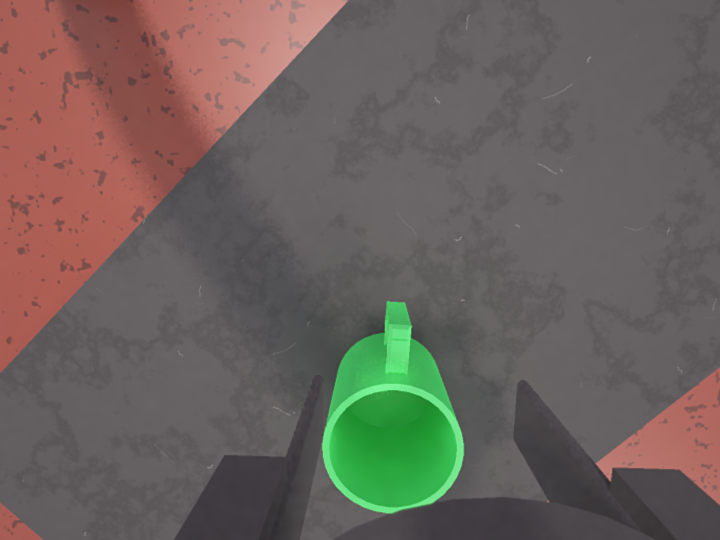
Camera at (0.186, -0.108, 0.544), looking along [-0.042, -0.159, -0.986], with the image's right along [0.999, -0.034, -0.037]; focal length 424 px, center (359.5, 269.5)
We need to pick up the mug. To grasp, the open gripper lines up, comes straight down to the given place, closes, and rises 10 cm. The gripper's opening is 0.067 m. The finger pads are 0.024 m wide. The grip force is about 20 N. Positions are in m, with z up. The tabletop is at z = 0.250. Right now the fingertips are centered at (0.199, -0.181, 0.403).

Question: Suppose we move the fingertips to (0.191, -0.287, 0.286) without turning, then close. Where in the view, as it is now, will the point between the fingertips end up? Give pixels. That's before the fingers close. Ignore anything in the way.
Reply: (390, 473)

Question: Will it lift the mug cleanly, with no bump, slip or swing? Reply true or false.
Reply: false
